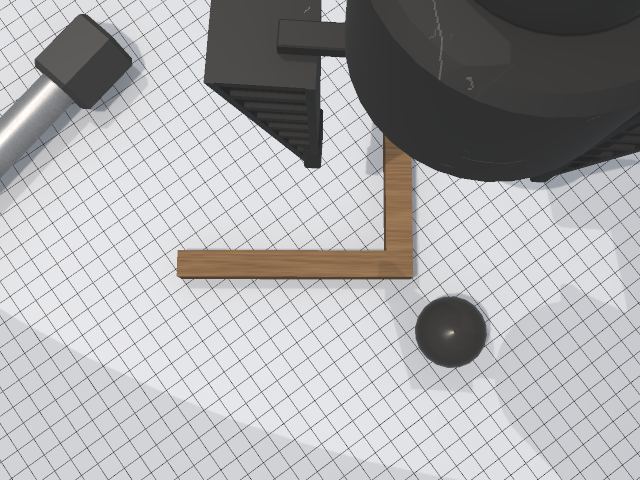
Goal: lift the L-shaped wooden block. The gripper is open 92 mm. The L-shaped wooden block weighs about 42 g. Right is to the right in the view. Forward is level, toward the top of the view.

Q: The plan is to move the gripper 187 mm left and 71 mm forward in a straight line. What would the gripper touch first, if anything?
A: Nothing
